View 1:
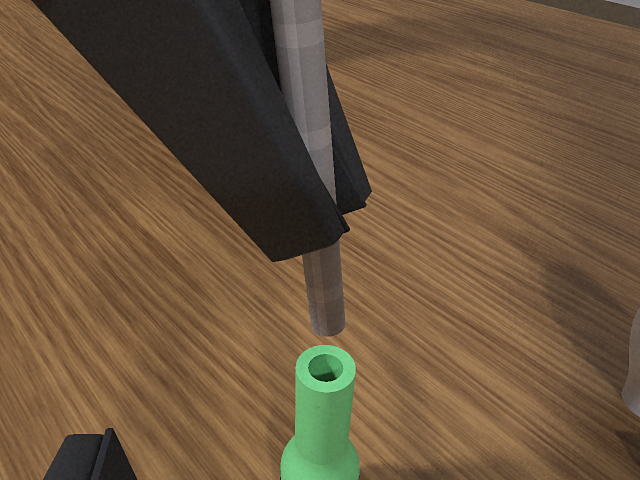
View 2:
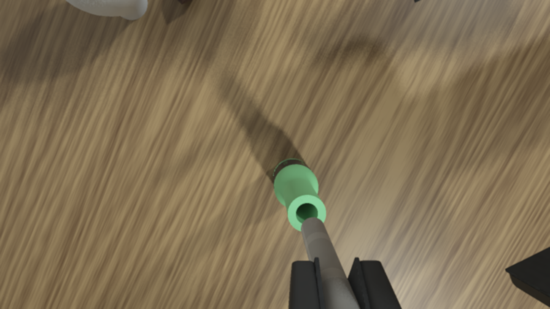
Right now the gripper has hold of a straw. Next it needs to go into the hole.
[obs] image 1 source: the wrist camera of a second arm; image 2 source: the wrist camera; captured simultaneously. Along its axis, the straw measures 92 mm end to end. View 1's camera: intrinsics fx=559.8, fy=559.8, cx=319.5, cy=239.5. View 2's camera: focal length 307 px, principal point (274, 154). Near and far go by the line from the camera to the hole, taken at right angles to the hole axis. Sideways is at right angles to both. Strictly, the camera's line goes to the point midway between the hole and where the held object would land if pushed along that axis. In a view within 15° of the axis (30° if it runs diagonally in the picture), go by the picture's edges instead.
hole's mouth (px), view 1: (325, 367)
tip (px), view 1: (328, 324)
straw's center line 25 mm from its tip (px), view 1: (319, 235)
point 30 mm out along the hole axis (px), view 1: (331, 275)
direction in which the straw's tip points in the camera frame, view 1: [0.08, 0.81, 0.58]
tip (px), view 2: (312, 228)
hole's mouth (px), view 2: (306, 213)
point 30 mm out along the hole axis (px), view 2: (320, 247)
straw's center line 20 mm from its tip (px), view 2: (324, 263)
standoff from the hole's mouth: 15 mm
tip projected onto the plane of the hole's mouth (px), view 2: (306, 213)
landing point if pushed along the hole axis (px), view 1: (325, 367)
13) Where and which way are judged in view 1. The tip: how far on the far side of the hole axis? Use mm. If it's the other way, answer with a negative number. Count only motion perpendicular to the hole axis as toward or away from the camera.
0
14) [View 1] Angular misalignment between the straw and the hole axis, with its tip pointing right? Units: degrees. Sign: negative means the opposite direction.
7
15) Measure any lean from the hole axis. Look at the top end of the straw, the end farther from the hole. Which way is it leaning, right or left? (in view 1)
Left
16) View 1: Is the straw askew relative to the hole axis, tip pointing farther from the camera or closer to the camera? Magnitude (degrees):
1° closer
